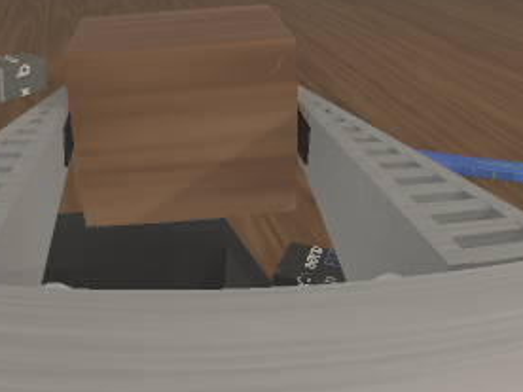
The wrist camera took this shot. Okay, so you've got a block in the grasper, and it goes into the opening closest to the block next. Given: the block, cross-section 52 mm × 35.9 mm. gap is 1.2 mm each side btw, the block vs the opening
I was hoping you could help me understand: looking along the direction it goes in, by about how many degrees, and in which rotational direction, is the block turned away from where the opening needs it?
14.1° clockwise

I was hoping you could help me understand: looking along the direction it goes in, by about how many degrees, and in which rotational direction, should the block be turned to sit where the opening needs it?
14.1° counterclockwise

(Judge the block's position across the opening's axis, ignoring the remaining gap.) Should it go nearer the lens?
Yes

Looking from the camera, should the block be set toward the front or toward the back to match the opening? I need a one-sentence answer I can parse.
It should be set toward the front.

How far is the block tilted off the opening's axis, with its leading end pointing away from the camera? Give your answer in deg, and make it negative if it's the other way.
+1.9

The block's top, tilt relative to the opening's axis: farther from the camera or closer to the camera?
Closer

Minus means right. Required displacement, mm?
8.6 mm

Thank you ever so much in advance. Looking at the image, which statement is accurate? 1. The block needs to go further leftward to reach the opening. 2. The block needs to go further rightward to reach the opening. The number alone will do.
1
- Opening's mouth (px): [154, 297]
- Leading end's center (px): [188, 187]
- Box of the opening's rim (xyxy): [44, 246, 278, 358]
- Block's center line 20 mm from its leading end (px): [183, 120]
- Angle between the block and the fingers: 88.3°
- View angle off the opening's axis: 52.8°
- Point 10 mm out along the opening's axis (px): [154, 267]
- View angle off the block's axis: 60.9°
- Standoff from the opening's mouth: 25.0 mm
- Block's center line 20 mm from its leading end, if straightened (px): [189, 118]
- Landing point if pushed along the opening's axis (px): [186, 263]
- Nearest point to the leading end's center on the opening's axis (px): [154, 217]
